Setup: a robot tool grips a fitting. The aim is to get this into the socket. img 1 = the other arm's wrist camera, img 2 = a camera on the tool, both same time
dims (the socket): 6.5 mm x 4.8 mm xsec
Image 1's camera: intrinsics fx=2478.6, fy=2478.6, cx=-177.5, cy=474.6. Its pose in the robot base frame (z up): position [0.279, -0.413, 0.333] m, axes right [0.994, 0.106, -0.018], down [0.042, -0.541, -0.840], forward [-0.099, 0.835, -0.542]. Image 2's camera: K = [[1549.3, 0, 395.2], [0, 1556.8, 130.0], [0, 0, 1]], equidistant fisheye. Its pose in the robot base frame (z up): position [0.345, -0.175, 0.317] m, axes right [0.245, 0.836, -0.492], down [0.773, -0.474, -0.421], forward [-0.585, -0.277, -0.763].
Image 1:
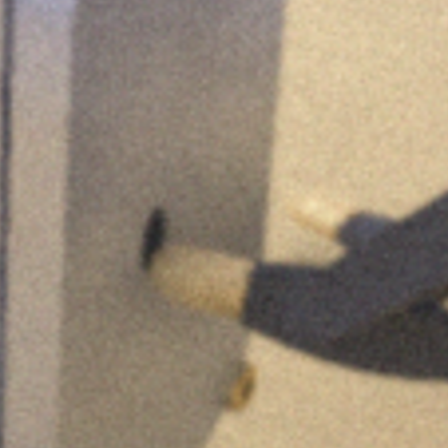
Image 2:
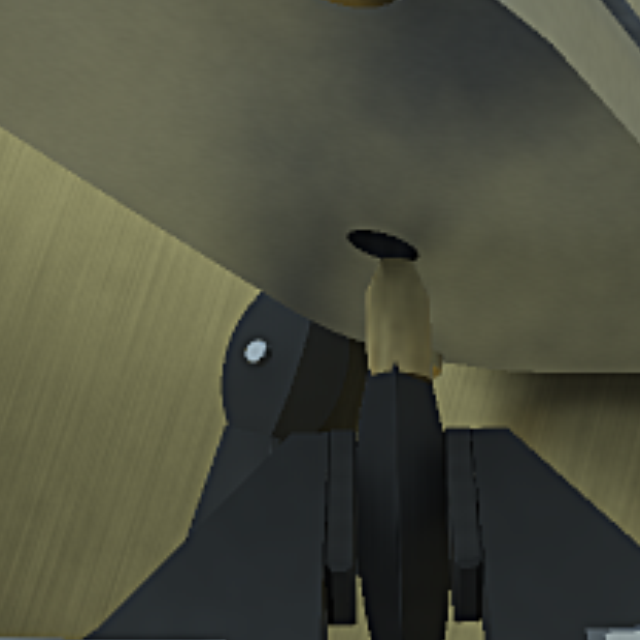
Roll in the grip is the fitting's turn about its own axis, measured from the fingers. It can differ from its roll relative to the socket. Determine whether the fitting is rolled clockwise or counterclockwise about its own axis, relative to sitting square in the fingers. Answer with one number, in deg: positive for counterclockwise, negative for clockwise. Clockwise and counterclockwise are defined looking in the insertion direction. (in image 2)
30.1

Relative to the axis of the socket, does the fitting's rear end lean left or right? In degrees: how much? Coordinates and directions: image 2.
11.4° right

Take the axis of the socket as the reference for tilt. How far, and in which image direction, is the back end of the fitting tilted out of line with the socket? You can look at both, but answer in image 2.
11.4° to the right

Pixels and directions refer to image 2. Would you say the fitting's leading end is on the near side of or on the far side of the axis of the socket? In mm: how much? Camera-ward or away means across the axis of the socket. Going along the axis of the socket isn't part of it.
2.3 mm to the far side

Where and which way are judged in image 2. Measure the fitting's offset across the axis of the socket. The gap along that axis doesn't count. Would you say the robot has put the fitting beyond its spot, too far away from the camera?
Yes

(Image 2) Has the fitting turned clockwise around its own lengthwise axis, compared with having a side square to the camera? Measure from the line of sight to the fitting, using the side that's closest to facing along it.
no
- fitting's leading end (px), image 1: (154, 267)
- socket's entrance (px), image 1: (153, 239)
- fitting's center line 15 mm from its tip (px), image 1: (314, 311)
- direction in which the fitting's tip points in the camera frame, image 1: [-0.91, -0.29, 0.29]
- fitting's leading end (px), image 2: (396, 264)
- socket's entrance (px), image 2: (383, 246)
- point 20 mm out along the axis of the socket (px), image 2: (332, 517)
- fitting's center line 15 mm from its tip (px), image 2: (402, 464)
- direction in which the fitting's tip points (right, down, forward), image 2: [-0.03, -0.92, 0.40]
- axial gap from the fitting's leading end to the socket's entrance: 0.4 mm
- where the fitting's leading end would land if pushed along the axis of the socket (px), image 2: (397, 259)
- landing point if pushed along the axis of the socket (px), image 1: (150, 266)
